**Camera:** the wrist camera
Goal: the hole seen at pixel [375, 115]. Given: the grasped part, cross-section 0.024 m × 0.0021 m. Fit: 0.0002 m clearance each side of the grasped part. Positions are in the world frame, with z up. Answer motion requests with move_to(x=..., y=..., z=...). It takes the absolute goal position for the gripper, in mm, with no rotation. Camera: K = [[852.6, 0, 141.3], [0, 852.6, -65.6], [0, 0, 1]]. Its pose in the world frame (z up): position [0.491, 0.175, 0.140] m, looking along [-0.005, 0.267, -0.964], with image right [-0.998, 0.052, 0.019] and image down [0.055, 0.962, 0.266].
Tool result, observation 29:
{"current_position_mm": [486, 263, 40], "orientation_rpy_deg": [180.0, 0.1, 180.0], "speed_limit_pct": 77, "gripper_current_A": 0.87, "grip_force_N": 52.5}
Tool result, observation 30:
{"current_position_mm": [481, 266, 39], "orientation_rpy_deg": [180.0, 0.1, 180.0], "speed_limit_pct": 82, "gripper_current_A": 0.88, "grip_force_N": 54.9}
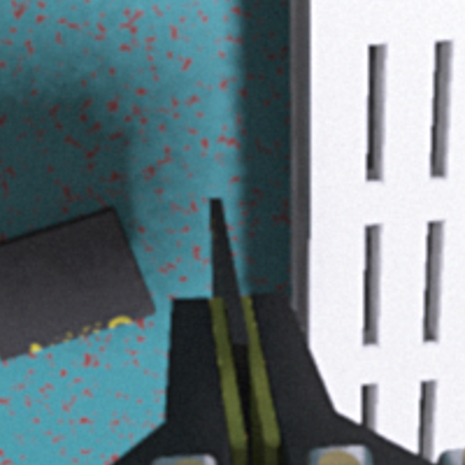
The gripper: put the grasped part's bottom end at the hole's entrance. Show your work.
Now at [481, 266, 39]
Move by [-26, -23, -3]
x: 481 - 26 = 455
y: 266 - 23 = 243
z: 39 - 3 = 36
So: move_to(x=455, y=243, z=36)

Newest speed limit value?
82%

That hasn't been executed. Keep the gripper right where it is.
move_to(x=481, y=266, z=39)
